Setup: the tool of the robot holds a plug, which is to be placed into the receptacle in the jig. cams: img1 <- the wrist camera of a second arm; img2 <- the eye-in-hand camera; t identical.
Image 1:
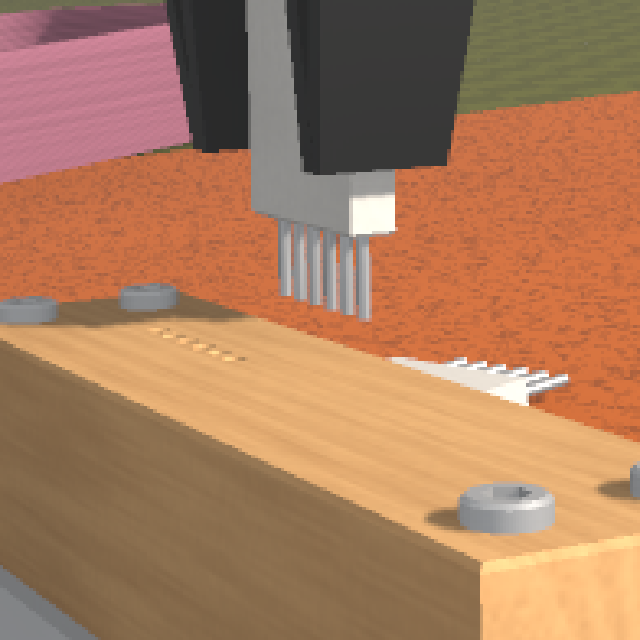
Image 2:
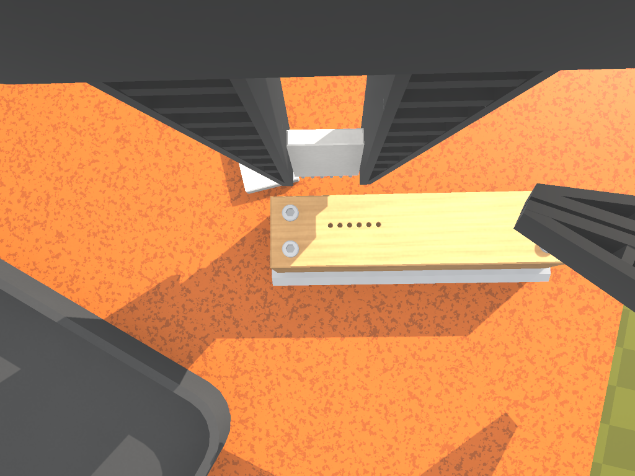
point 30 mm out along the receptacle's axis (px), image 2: (359, 199)
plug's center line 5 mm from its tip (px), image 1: (321, 239)
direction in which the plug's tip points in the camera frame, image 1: [0.03, 1.00, 0.05]
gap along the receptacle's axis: 0.2 mm
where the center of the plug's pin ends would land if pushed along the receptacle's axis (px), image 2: (326, 176)
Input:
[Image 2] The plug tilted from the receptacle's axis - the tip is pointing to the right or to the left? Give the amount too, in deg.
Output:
1 deg left
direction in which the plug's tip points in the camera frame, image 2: [0.03, 0.15, 0.99]
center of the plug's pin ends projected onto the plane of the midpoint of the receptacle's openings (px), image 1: (323, 309)
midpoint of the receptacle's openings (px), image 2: (354, 225)
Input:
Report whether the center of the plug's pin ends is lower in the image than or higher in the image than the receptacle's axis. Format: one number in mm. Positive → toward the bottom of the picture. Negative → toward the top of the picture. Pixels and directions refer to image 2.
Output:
-13.3
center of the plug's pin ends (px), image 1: (323, 306)
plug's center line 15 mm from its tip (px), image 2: (326, 159)
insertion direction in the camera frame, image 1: [0.03, 1.00, 0.04]
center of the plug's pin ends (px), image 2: (326, 176)
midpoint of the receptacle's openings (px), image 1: (196, 344)
